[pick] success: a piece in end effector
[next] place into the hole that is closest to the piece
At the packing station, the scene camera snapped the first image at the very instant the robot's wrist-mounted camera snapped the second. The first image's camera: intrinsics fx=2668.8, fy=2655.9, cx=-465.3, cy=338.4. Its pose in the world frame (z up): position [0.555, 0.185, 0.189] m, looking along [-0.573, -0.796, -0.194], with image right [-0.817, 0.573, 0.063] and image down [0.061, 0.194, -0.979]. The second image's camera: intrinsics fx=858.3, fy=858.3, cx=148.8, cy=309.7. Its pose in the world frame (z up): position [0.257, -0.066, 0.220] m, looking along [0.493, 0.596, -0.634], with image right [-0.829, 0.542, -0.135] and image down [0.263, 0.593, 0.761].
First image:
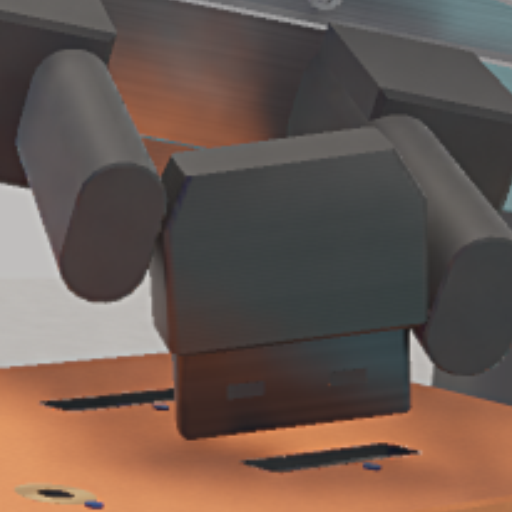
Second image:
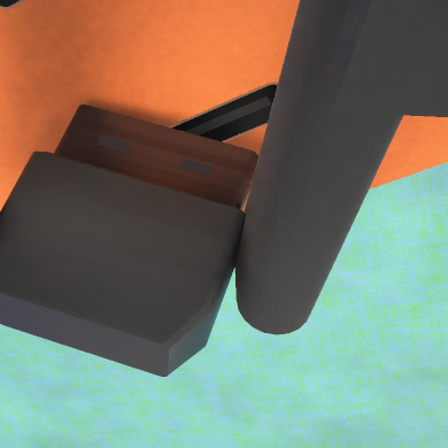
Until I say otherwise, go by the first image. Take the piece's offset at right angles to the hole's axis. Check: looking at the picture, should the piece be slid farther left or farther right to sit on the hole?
Farther right
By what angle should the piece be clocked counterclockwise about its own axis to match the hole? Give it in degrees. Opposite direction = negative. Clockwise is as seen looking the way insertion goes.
36
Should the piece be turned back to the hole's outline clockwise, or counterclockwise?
counterclockwise
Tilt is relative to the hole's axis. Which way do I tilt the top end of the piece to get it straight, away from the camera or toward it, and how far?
Away from the camera, 13 degrees
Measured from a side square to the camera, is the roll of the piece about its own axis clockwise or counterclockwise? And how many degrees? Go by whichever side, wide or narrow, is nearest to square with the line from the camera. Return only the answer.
Counterclockwise, 13°
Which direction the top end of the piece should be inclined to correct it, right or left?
It should be inclined to the right.
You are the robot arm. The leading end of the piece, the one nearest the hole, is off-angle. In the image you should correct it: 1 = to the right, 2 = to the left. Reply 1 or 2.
2
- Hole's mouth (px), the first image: [332, 457]
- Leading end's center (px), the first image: [293, 419]
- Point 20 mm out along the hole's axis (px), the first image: [353, 287]
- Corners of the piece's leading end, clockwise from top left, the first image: [173, 425], [401, 396], [415, 413], [183, 442]
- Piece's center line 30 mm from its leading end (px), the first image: [282, 174]
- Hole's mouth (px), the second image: [202, 132]
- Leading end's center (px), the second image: [167, 138]
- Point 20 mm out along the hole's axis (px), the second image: [187, 230]
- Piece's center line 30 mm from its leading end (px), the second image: [87, 315]
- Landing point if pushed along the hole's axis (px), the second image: [170, 120]
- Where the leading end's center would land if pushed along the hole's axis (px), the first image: [289, 452]
